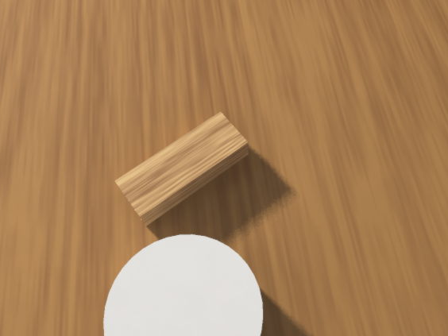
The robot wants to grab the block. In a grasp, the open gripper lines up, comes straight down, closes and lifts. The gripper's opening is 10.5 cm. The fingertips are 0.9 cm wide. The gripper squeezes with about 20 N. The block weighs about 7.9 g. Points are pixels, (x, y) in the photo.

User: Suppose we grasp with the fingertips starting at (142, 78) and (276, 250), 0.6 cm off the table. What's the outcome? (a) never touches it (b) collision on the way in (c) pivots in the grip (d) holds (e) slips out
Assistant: d
